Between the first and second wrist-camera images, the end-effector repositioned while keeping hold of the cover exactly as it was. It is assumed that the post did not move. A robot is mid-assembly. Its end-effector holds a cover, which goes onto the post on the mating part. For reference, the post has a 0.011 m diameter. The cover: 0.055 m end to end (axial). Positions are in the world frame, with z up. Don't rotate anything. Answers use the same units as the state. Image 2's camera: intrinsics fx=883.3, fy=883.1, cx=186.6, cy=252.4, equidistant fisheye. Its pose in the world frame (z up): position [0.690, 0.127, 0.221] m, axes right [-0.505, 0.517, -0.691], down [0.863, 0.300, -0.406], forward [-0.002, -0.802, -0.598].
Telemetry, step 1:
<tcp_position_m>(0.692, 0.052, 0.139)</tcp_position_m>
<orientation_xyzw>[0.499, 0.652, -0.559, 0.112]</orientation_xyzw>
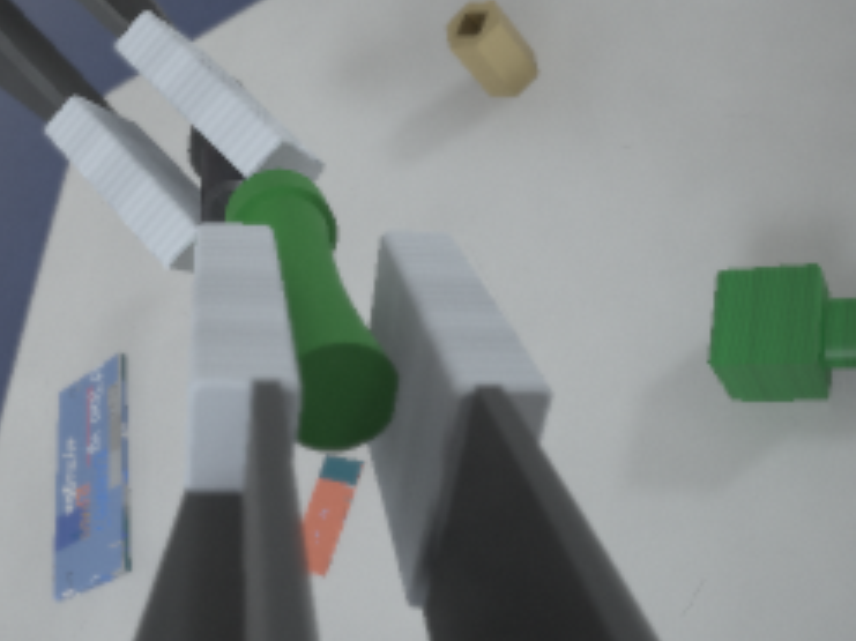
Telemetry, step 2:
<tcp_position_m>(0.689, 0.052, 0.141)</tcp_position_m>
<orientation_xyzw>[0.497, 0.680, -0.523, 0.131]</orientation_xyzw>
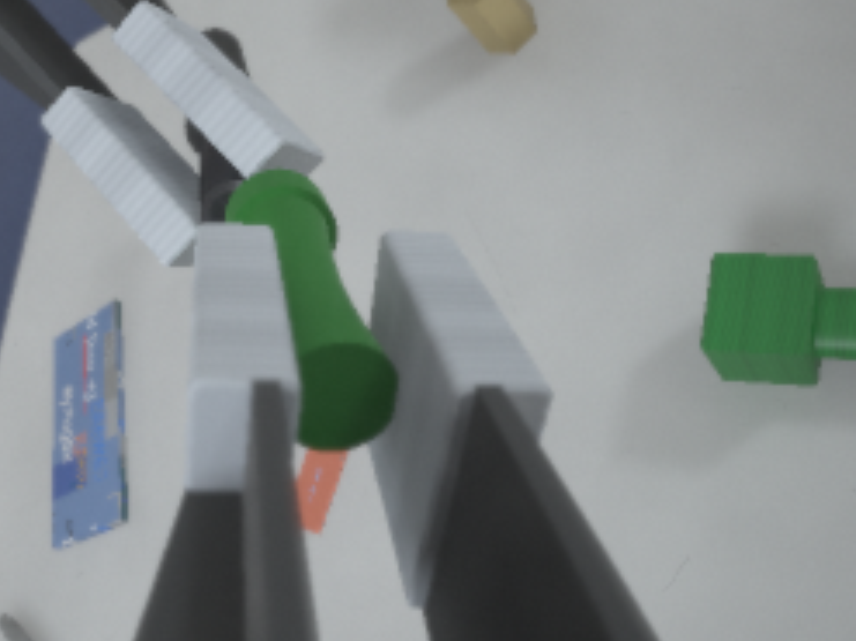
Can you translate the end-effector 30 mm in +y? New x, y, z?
(0.689, 0.082, 0.141)
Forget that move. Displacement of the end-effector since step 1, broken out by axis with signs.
(-0.003, 0.000, 0.002)
